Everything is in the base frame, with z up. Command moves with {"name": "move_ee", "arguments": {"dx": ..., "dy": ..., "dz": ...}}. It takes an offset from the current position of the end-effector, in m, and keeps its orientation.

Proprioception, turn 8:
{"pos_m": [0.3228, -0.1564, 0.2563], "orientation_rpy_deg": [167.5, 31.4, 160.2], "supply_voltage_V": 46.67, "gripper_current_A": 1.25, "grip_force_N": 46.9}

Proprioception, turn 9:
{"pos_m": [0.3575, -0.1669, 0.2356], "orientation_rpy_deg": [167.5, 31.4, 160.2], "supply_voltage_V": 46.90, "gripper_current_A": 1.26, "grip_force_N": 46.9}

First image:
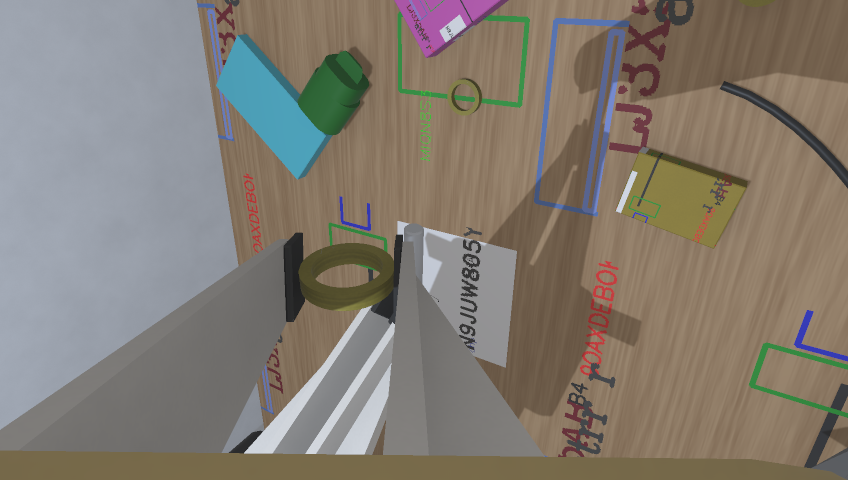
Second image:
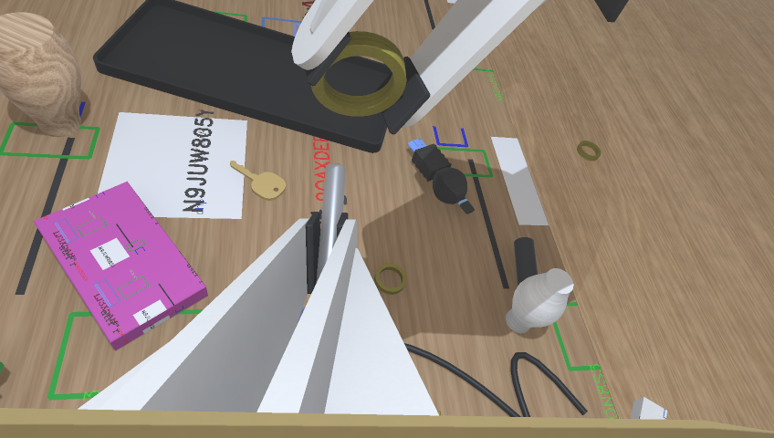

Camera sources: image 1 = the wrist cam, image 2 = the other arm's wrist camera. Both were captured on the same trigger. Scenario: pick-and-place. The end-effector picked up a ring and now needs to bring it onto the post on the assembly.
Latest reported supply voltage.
46.90 V
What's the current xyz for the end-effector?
[0.3575, -0.1669, 0.2356]
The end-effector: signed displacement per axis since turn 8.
[0.0347, -0.0105, -0.0207]
